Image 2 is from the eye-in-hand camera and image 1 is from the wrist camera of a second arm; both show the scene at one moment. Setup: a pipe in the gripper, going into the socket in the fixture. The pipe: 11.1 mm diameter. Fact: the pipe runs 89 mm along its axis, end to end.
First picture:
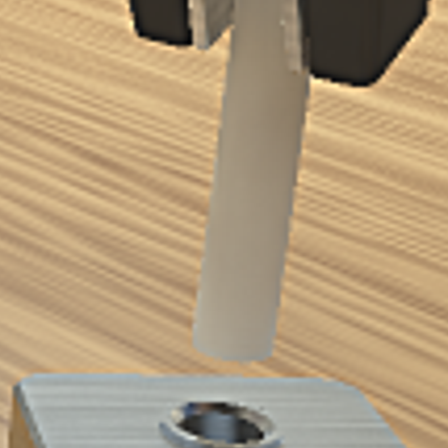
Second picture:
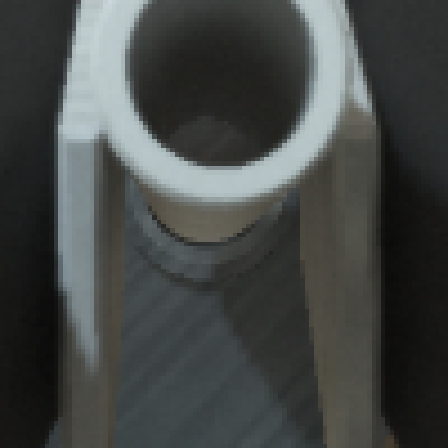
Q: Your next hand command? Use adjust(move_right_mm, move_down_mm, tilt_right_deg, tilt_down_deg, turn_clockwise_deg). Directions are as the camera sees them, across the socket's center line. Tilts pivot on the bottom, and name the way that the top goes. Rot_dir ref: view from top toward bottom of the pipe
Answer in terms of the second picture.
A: adjust(0.0, 0.0, 0, 0, 0)

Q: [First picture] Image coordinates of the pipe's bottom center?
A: (232, 346)

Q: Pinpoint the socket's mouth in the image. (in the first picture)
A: (222, 421)

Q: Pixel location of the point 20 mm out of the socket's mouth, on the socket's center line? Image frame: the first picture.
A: (240, 286)

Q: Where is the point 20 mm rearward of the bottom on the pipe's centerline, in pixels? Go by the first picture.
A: (250, 207)

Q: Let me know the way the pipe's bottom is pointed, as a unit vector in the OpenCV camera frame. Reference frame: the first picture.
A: [-0.12, 0.94, 0.32]

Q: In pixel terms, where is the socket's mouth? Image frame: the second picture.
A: (206, 176)

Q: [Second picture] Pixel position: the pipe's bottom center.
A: (207, 170)

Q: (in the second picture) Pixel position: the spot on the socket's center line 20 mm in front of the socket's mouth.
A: (208, 164)

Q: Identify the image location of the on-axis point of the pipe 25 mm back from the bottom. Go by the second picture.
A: (209, 153)

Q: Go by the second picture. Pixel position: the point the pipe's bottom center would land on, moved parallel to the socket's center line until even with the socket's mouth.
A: (206, 176)

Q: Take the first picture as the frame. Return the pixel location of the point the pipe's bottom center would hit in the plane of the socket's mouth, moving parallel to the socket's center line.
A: (222, 421)
